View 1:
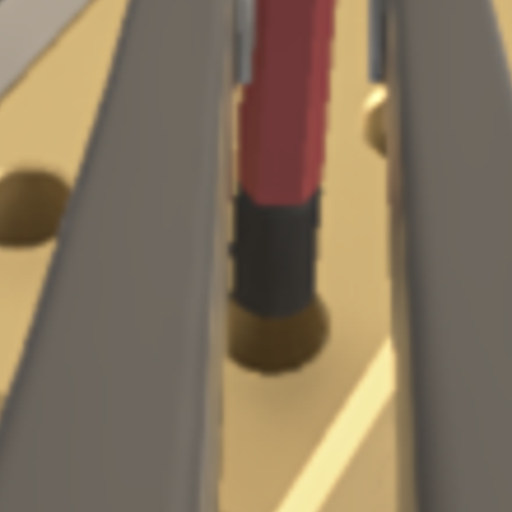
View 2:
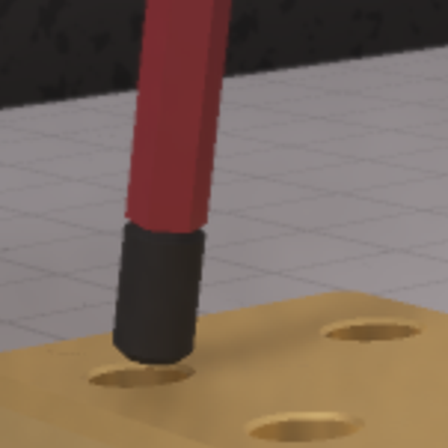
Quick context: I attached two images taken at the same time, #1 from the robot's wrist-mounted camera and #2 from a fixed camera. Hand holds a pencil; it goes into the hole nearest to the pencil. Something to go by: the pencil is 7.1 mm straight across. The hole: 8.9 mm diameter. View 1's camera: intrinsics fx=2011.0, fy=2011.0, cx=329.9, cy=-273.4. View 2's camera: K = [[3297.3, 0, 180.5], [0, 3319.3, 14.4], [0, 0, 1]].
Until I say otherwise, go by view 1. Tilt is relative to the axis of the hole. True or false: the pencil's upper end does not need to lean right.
true
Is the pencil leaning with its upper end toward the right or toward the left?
Its upper end is leaning toward the right.
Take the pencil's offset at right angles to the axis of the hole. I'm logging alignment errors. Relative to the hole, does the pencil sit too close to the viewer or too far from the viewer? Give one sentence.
It sits too far from the viewer.
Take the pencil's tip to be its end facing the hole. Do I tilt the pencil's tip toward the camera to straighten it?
No.
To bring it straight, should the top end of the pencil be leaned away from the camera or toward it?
Lean it 11 degrees toward the camera.
